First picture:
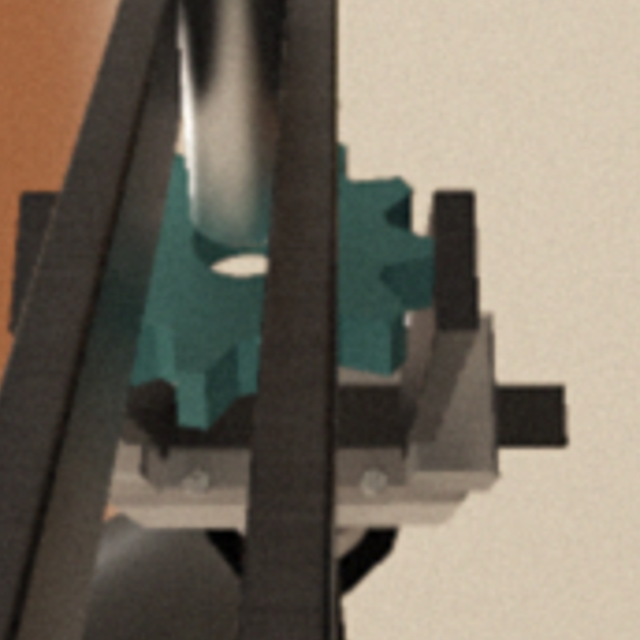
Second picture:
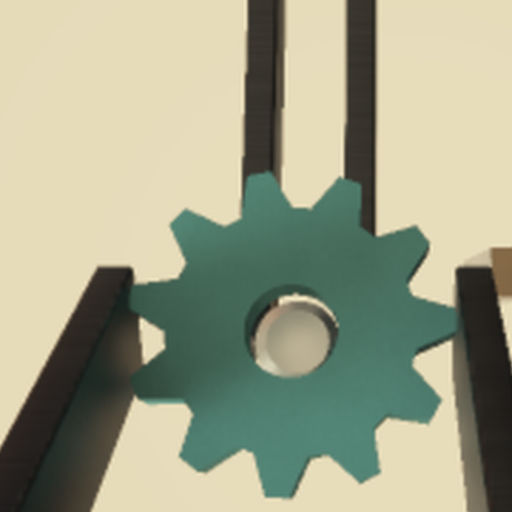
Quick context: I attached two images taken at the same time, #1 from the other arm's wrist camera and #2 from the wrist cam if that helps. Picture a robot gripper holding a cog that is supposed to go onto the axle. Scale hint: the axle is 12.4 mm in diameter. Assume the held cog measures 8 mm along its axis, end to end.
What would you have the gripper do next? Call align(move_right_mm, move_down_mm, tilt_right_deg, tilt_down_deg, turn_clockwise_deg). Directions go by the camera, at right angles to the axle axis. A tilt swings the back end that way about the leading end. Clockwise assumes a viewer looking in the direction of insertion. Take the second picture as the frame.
align(0.1, 0.0, 0, 0, 0)
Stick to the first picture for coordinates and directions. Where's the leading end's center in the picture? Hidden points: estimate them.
(245,239)
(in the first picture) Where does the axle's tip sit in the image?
(245,222)
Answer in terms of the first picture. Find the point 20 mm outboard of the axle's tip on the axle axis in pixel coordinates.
(251,350)
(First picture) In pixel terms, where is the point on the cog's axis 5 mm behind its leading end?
(247,271)
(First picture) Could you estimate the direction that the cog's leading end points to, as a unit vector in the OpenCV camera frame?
[0.01, -0.86, -0.51]
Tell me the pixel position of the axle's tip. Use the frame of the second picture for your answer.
(297,341)
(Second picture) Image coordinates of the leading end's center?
(295,339)
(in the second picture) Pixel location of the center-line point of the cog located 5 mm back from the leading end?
(292,333)
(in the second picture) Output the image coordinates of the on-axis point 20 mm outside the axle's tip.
(286,319)
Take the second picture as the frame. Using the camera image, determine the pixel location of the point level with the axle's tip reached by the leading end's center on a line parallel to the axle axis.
(296,341)
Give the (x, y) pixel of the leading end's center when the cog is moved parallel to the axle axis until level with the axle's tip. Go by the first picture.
(244,222)
